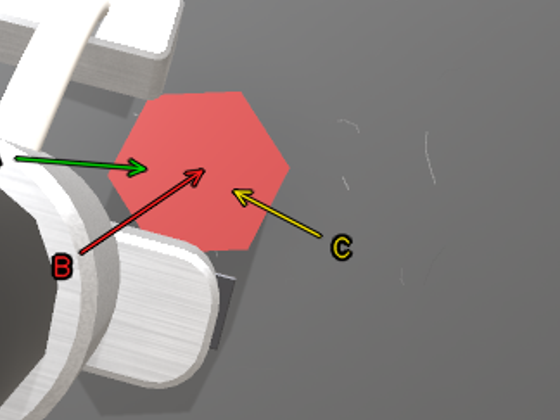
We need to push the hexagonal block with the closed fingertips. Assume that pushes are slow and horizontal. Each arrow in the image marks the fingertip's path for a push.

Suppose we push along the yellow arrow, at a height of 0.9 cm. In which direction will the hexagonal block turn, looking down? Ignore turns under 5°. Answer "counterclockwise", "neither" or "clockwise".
neither
